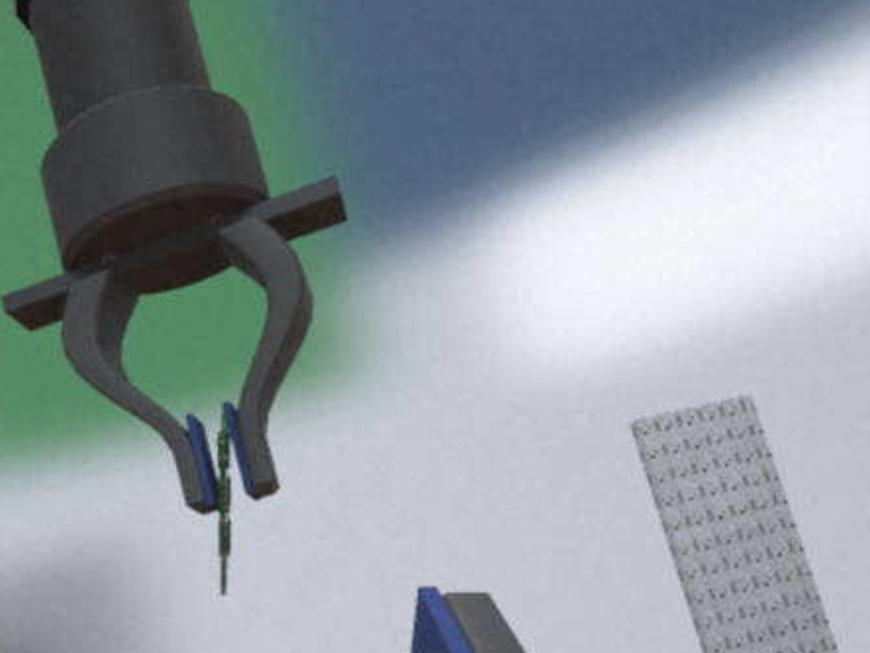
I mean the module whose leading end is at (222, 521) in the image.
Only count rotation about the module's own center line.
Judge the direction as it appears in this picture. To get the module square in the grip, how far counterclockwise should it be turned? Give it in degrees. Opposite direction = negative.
18
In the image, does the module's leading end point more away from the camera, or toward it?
toward
